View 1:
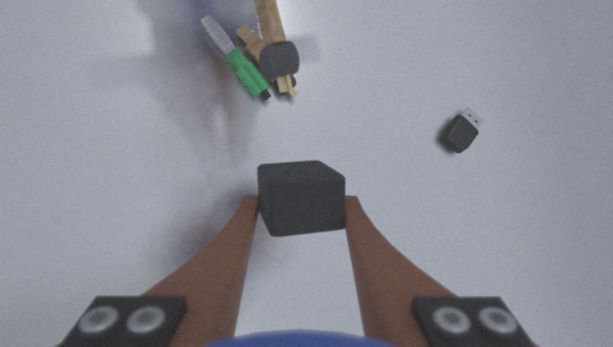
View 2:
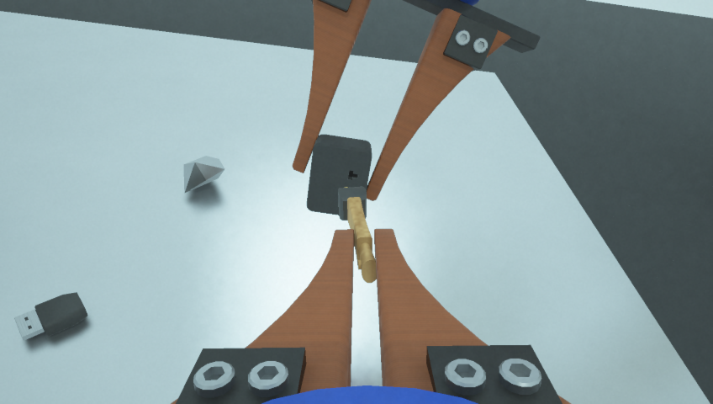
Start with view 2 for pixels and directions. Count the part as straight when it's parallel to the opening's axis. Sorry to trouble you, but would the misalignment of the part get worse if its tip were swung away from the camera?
No
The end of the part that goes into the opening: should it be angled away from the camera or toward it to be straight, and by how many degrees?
Away from the camera, 9°
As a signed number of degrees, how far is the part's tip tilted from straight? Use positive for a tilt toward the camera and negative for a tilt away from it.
+9°
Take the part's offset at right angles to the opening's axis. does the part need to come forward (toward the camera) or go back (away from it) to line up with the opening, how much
back, 2.3 mm
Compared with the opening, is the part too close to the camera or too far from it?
Too close
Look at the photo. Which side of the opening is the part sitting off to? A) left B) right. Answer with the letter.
A
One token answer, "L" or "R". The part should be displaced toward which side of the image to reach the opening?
R
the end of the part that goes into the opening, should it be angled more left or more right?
right
